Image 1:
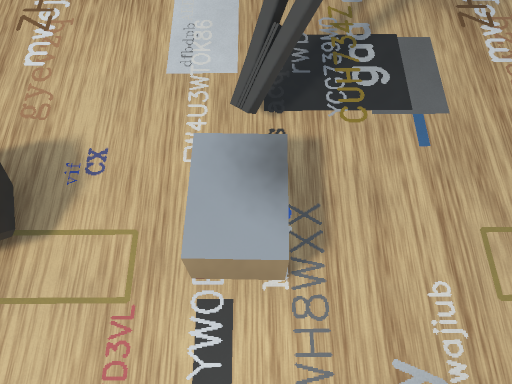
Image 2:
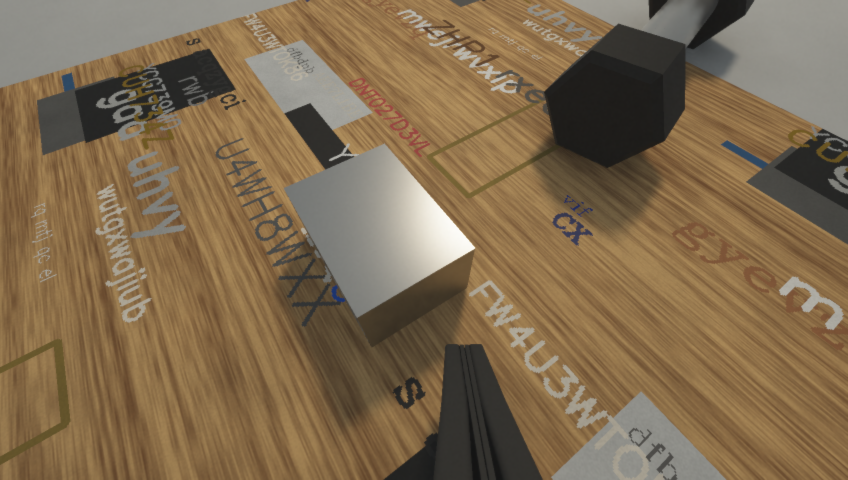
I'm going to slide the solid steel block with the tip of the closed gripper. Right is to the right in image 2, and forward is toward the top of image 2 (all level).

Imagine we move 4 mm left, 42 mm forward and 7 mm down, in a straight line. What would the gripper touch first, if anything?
The solid steel block

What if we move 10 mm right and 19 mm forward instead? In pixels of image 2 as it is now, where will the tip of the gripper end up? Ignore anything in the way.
(490, 300)

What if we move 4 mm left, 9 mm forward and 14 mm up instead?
(449, 312)

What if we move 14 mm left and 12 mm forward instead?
(415, 322)
